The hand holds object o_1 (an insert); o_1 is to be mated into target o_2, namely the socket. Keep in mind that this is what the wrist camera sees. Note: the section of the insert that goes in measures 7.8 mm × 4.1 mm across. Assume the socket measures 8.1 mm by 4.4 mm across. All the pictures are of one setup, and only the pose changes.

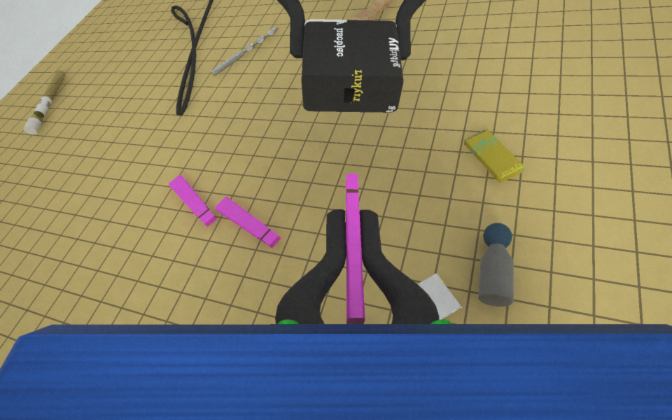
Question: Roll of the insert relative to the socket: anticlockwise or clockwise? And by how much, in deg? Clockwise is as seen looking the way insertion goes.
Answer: 0°

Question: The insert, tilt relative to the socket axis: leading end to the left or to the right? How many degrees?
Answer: 0°

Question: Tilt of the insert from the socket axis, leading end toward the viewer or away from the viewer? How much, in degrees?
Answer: 0°

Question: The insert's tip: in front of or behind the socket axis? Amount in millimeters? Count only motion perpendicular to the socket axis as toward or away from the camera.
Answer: 0.0 mm
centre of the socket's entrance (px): [349, 95]
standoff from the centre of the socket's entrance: 42.8 mm

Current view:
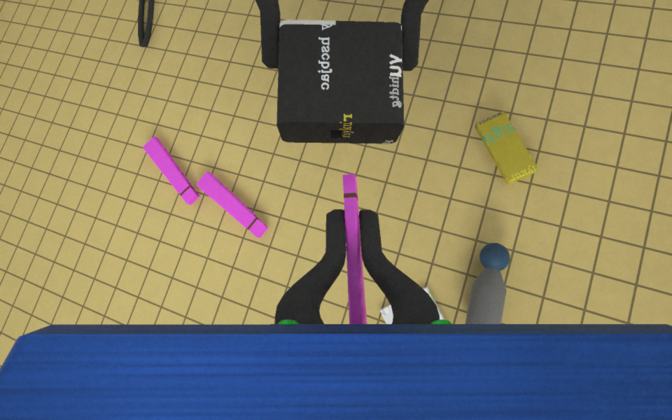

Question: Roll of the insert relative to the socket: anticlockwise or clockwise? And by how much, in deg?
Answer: anticlockwise, 10°

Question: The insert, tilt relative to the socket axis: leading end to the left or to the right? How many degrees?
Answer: left, 3°

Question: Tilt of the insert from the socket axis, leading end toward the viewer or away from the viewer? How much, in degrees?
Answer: 0°

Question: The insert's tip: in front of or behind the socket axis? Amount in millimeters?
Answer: behind, 6.4 mm
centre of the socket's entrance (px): [337, 134]
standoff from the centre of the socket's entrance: 13.4 mm

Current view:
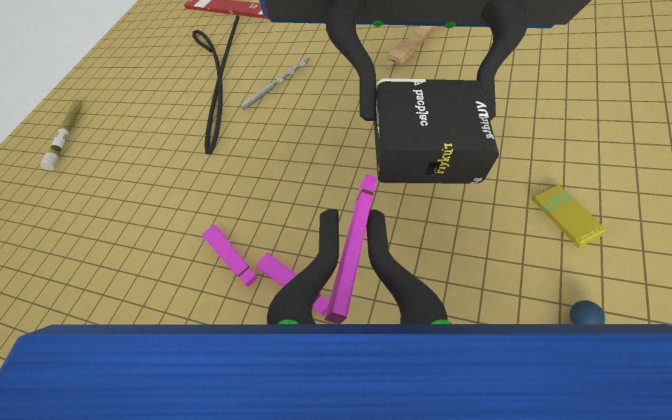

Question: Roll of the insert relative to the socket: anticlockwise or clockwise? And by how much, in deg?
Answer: clockwise, 12°

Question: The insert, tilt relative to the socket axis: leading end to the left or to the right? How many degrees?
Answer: right, 13°

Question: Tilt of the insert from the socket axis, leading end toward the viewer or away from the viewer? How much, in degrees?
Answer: away, 3°
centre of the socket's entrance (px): [432, 168]
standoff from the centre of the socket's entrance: 4.3 mm

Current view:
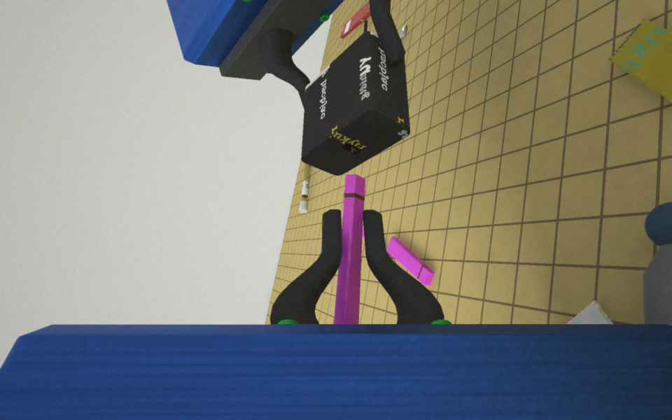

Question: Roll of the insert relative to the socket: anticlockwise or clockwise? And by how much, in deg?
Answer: clockwise, 22°

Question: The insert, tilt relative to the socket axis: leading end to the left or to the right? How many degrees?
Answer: right, 4°

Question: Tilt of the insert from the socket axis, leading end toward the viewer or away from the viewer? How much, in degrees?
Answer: toward, 16°

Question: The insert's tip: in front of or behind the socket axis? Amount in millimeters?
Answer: in front, 1.5 mm
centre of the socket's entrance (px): [352, 149]
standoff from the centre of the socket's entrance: 12.6 mm
